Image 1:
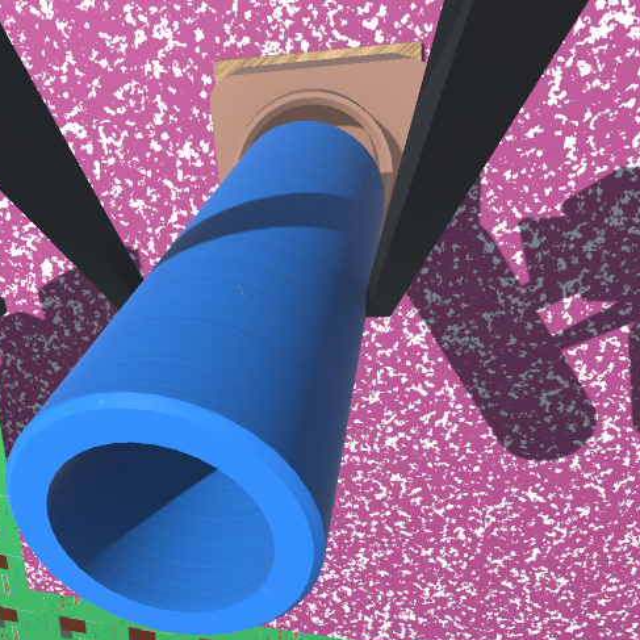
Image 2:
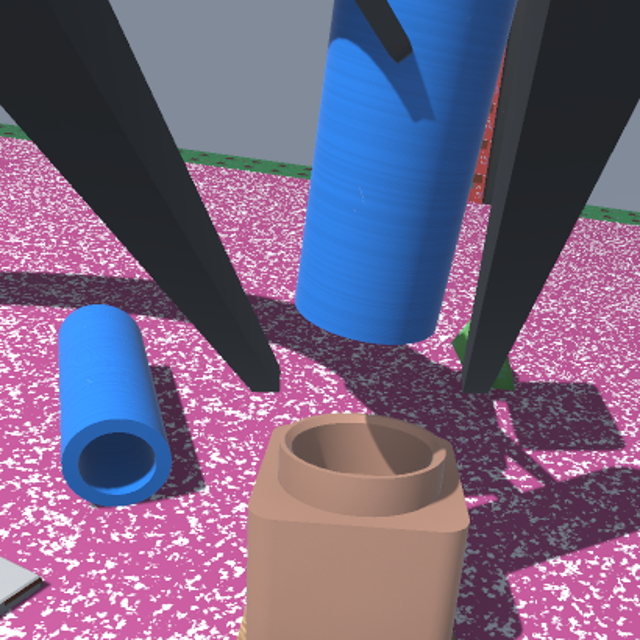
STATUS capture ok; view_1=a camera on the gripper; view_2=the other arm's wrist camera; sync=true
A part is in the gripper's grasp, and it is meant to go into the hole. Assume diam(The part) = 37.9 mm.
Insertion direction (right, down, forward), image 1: [0.01, -0.47, 0.88]
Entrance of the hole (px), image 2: (363, 442)
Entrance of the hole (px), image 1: (312, 178)

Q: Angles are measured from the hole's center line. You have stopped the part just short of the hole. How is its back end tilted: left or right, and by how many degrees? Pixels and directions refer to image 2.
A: Right, 6°
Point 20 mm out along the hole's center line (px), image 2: (369, 376)

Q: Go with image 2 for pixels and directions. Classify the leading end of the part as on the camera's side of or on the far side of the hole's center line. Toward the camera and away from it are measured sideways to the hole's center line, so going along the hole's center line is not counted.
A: Camera's side

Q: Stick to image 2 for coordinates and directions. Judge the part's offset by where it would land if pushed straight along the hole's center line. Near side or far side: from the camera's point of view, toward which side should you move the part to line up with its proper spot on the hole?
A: Far side
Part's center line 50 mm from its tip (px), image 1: (268, 288)
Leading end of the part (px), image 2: (366, 311)
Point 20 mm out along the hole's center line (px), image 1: (313, 192)

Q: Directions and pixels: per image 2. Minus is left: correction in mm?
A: 2.2 mm
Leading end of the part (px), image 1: (308, 200)
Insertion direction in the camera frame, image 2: [-0.10, 0.91, 0.41]

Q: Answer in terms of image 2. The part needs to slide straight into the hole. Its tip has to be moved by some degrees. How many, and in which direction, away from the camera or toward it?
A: 10 degrees, toward the camera.

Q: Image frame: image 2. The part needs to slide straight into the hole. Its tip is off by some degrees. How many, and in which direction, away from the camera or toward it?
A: 10 degrees, away from the camera.
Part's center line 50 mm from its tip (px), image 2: (404, 108)
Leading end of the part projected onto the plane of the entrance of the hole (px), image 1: (306, 171)
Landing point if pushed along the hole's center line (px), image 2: (355, 443)

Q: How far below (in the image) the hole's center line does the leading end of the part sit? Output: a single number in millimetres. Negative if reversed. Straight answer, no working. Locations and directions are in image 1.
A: -2.1

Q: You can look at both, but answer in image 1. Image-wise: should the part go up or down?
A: Down

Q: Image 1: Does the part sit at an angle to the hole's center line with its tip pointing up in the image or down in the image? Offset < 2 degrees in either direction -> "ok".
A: Up

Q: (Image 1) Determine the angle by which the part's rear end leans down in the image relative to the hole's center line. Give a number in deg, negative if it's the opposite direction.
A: 6

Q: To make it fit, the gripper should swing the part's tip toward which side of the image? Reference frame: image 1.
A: Left

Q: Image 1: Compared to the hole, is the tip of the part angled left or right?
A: Right.

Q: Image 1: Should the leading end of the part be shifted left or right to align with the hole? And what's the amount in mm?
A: Right, 1.7 mm
